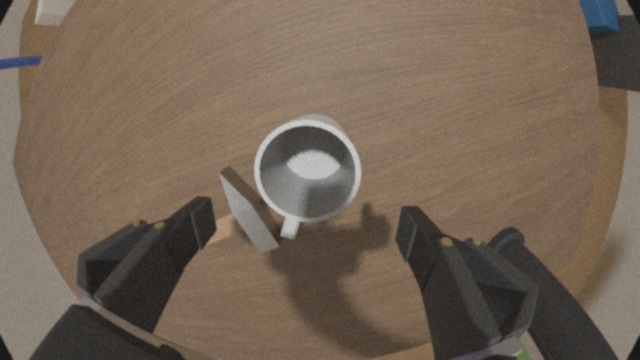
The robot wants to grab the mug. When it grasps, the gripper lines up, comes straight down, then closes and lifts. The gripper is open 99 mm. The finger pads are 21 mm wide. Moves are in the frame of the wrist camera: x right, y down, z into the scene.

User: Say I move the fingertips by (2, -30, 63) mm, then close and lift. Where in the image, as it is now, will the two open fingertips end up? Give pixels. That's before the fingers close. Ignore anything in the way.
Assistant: (251, 166) and (373, 170)

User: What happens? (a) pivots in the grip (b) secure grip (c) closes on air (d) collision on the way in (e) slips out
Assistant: b

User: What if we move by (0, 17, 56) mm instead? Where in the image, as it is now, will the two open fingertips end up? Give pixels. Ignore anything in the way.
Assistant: (247, 225) and (372, 231)

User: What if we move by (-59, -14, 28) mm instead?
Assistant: (166, 186) and (291, 194)

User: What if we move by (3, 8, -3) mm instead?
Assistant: (217, 230) and (404, 239)

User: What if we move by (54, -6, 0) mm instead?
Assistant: (312, 206) and (477, 208)

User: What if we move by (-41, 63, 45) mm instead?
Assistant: (202, 276) and (319, 292)

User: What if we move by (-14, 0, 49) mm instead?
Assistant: (227, 204) and (357, 211)

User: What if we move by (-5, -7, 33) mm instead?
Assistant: (228, 197) and (373, 204)

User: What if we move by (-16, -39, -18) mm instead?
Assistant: (172, 140) and (378, 142)
